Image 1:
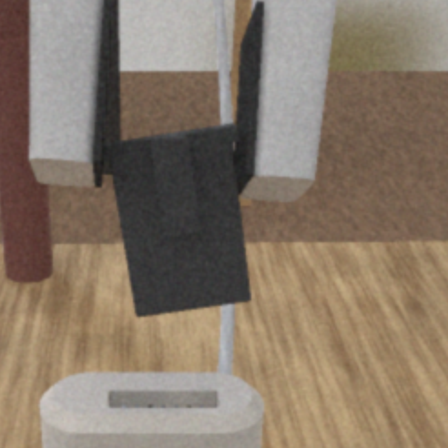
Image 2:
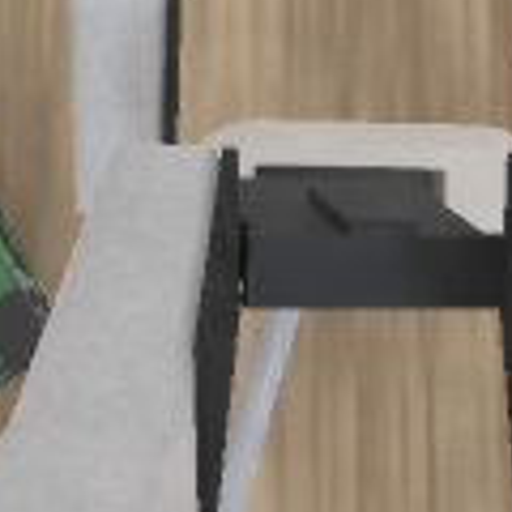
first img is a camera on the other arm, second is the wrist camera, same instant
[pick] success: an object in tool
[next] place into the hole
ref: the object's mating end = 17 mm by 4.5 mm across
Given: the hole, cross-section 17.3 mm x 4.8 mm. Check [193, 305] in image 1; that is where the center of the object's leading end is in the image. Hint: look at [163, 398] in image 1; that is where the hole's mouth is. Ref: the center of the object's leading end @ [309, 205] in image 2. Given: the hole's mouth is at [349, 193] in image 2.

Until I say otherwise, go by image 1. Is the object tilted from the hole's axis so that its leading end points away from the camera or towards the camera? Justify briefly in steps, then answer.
If it were straight, the object would be seen about 63° from end-on
It's seen about 73° from end-on
Its tail end leans 73 - 63 = 10° away from the camera, so its leading end points towards the camera
Answer: towards
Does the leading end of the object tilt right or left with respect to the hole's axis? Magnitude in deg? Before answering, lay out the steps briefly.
Leading end at [193, 305]
20 mm back along its center line: [173, 170]
If it were straight, that would be at [196, 174]
The difference has a component of 23.3 px left
At about 7.27 px/mm, that's 23.3 / 7.27 = 3.2 mm
Its tail end leans asin(3.2 / 20) = 9° that way, so its leading end points right
Answer: 9° right
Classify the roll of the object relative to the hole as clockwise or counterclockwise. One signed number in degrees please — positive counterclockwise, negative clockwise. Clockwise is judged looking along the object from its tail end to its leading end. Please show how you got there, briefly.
Across its leading end, its midline runs from [136, 313] to [250, 297]
Matched to the hole, that would run from [136, 313] to [250, 297]
So it's rolled about 0°
Answer: 0
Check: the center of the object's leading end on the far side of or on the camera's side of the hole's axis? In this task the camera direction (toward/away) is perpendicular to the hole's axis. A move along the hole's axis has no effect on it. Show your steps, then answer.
Leading end at [193, 305], hole at [163, 398]
Gap along the axis ≈ 15.7 mm
Pushed straight in, it lands at [190, 394]
Its miss has a component of 4.6 px away from the camera
Scale that way ≈ 3.54 px/mm
Offset = 4.6 / 3.54 = 1.3 mm
Answer: far side
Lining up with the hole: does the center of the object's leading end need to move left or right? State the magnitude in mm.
4.3 mm left
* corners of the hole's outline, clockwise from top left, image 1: [108, 390], [217, 390], [219, 407], [106, 407]
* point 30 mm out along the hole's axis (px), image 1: [164, 216]
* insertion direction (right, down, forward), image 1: [0.00, 0.87, 0.49]
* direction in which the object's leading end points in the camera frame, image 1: [0.15, 0.93, 0.32]
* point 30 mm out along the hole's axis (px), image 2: [377, 191]
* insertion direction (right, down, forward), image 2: [-0.05, 0.17, 0.98]
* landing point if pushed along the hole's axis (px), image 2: [300, 204]
